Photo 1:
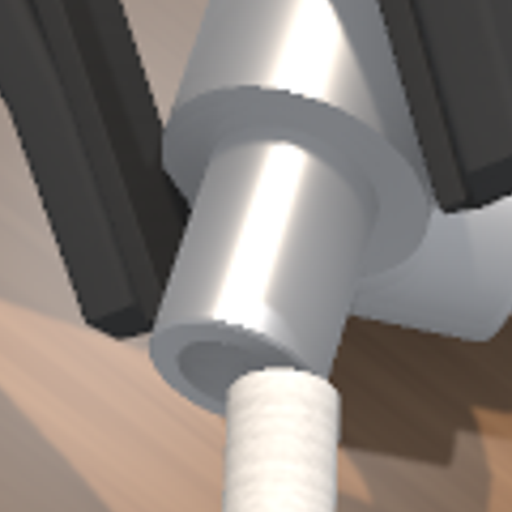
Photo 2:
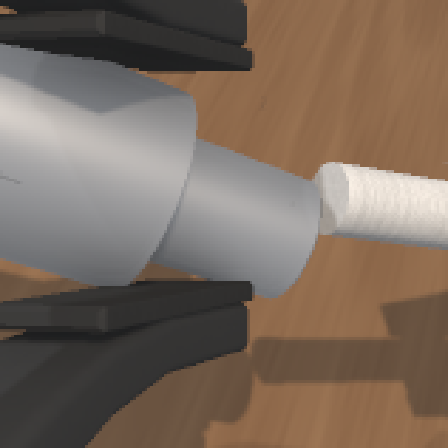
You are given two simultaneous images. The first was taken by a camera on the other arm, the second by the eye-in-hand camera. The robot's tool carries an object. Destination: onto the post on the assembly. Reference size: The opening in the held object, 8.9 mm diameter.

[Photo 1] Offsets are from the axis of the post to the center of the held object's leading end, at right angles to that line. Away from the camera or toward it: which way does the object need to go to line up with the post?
toward

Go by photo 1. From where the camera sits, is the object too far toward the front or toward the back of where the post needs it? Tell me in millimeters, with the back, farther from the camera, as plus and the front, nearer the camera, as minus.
+3.5 mm

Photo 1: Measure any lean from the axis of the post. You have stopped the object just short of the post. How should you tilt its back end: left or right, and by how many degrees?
Left, 14°

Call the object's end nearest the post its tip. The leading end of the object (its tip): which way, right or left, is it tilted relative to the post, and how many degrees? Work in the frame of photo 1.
Left, 14°
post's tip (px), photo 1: [283, 398]
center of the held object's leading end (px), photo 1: [233, 376]
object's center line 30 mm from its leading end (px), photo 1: [339, 49]
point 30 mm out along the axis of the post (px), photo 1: [297, 43]
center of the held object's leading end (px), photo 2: [290, 239]
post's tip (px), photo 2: [327, 198]
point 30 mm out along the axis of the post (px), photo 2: [62, 160]
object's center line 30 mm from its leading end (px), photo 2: [18, 145]
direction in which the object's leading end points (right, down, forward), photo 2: [0.77, 0.33, 0.54]
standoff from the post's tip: 3.5 mm
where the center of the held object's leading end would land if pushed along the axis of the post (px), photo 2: [317, 242]
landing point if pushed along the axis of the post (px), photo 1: [231, 419]
